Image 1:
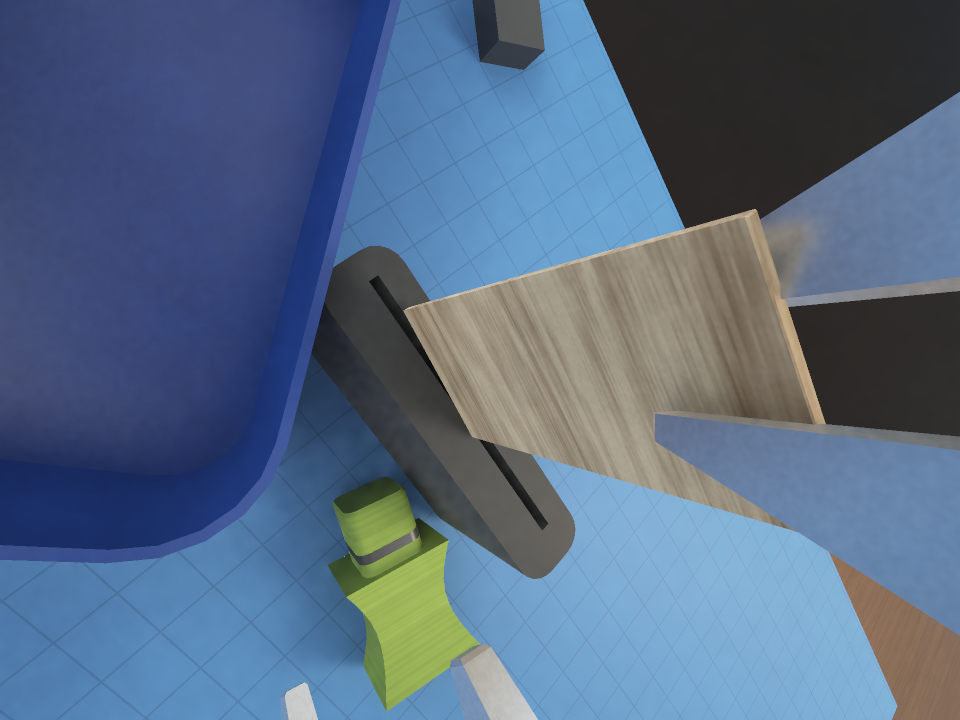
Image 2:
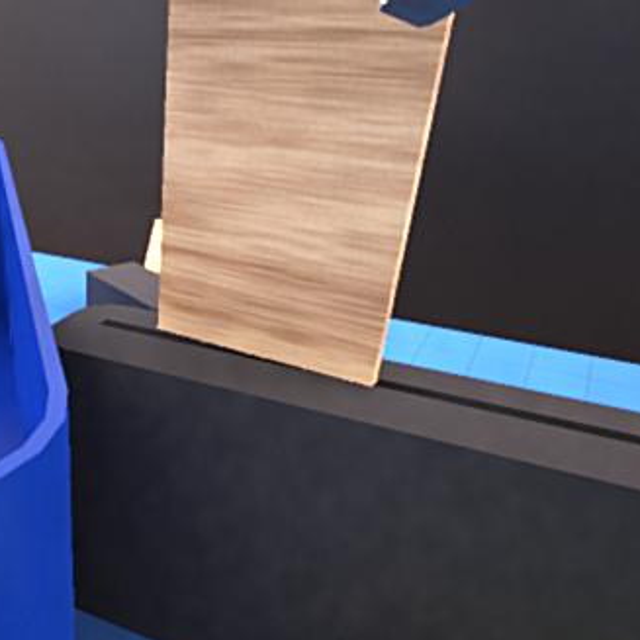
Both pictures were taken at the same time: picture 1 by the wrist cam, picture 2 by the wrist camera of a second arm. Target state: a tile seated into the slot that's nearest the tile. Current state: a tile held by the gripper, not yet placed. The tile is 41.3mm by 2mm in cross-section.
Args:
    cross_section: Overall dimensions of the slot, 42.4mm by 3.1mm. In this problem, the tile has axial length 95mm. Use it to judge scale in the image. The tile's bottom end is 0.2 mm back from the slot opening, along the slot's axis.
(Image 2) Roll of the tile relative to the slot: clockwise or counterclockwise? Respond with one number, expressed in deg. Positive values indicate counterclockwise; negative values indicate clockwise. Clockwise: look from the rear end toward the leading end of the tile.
-6.2

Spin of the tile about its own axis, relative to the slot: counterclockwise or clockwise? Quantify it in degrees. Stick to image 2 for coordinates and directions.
clockwise, 6.2 degrees

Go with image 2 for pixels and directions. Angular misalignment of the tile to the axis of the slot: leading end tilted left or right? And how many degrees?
right, 0.4 degrees

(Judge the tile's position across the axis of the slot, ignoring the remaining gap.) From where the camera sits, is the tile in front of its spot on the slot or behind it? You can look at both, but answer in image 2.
in front

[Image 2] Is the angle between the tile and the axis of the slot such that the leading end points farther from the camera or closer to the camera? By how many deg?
farther, 0.4 degrees

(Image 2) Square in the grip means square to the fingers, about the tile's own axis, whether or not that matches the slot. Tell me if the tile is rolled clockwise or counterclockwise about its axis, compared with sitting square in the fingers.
counterclockwise
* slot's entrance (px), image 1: [418, 344]
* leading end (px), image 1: [441, 374]
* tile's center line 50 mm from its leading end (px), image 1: [551, 380]
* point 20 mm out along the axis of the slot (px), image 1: [451, 341]
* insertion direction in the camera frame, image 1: [-0.49, 0.00, 0.87]
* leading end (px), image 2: [258, 354]
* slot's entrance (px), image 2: [202, 343]
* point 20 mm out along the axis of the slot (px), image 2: [210, 233]
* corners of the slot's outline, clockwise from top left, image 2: [98, 324], [106, 319], [318, 365], [313, 372]
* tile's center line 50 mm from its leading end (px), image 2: [296, 27]
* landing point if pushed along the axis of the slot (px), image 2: [258, 355]
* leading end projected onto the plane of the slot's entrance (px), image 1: [441, 374]

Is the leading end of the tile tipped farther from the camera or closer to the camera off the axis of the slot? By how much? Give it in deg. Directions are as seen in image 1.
farther, 0.5 degrees

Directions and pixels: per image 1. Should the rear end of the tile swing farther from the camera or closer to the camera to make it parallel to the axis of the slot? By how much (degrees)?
farther, 0.5 degrees
